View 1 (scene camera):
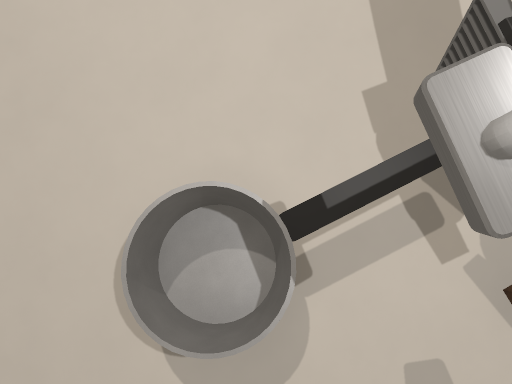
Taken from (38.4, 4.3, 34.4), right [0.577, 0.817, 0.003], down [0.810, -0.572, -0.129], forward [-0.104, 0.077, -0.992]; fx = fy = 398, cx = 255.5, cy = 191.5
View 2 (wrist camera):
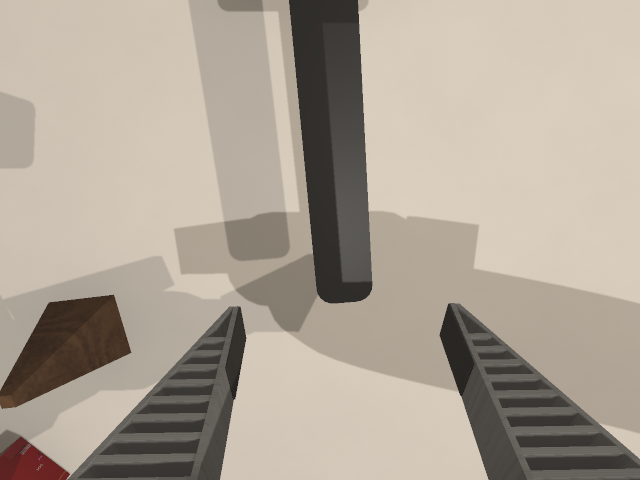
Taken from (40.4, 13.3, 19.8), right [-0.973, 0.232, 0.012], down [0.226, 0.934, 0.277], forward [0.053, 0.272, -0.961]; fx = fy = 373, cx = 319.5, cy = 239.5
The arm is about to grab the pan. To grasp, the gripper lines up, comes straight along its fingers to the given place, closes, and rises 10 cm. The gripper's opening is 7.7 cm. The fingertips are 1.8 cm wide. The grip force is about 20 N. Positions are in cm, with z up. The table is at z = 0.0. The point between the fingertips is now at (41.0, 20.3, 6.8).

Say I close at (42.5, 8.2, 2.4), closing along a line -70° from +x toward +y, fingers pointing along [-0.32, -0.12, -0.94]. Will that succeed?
No
